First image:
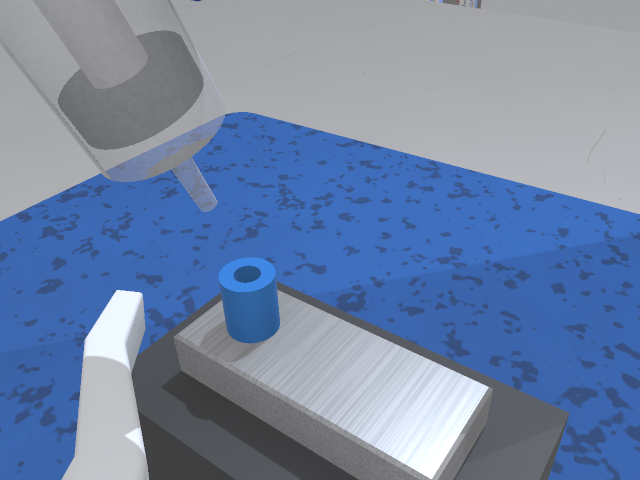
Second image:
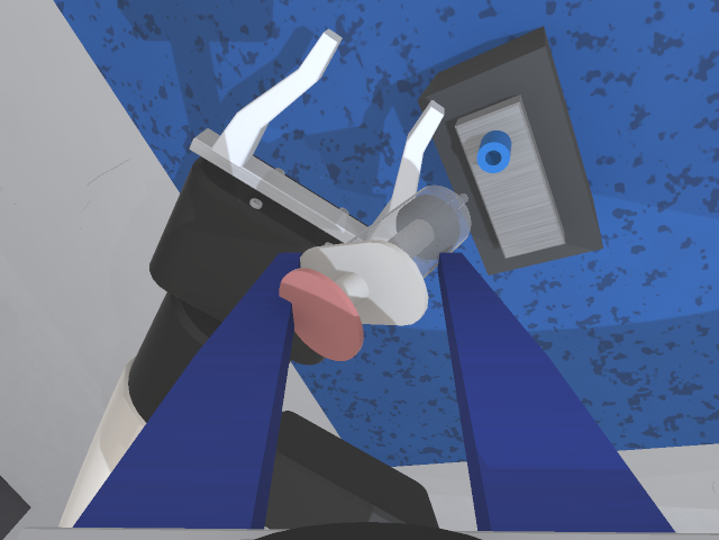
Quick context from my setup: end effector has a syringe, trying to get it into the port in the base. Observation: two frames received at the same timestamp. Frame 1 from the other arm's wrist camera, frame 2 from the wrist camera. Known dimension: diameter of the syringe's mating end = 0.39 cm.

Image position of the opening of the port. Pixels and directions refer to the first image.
[247, 274]
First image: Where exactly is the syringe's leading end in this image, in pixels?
[209, 205]
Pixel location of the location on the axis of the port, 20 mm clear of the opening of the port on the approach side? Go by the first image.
[236, 187]
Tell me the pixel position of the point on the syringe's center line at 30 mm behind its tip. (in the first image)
[106, 48]
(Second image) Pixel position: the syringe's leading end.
[464, 197]
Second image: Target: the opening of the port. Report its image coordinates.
[493, 158]
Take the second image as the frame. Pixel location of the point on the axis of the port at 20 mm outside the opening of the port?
[488, 179]
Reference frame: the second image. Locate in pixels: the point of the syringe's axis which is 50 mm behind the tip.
[376, 269]
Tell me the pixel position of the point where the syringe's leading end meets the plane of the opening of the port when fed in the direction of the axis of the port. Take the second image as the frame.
[470, 173]
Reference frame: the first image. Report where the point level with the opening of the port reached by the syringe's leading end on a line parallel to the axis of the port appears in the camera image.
[224, 303]
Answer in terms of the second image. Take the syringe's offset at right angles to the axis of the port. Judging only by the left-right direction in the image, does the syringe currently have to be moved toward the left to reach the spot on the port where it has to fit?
No
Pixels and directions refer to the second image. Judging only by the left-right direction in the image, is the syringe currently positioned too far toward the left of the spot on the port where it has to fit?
Yes
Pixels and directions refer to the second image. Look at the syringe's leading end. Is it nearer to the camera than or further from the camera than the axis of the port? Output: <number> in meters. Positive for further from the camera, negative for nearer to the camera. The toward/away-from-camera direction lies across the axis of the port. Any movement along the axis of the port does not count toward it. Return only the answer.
0.0072
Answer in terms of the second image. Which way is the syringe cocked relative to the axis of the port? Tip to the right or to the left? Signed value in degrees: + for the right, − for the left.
20.4
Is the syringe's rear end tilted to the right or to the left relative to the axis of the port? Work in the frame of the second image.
Left
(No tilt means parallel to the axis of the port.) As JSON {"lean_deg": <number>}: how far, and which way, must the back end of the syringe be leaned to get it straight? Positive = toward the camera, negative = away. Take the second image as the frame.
{"lean_deg": 4.7}
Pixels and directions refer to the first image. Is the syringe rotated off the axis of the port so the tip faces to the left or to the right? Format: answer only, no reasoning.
Right
